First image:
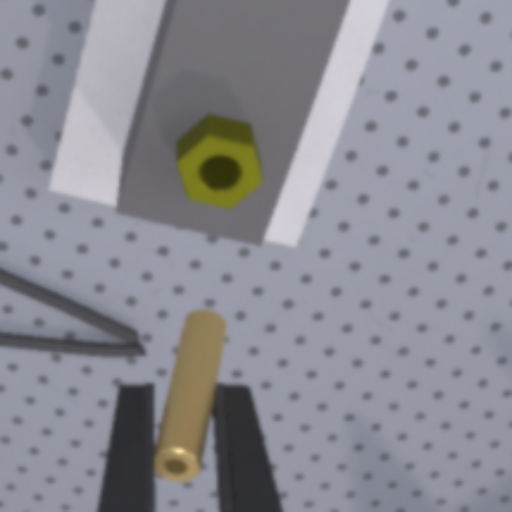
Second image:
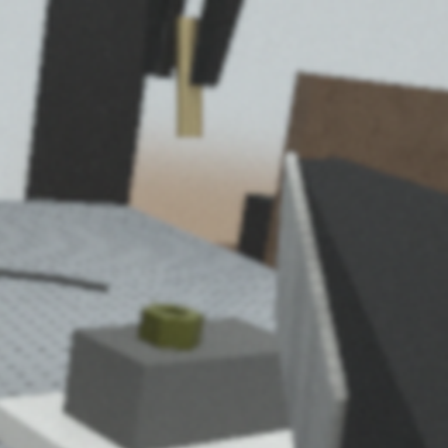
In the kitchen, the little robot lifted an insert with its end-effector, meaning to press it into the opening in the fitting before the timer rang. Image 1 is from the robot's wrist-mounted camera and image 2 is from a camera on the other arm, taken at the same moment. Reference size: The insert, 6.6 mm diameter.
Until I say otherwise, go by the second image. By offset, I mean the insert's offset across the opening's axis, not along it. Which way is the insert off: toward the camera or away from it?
Away from the camera, 1 mm.
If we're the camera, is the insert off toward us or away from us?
away from us
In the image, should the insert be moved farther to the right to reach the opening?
Yes
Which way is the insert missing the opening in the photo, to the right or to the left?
It's missing it to the left.
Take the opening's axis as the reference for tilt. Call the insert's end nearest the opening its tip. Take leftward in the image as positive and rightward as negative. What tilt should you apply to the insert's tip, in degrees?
8°
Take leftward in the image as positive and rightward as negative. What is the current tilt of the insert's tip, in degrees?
-8°
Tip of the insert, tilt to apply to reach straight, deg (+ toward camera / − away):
-2°
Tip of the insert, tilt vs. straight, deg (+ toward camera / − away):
2°
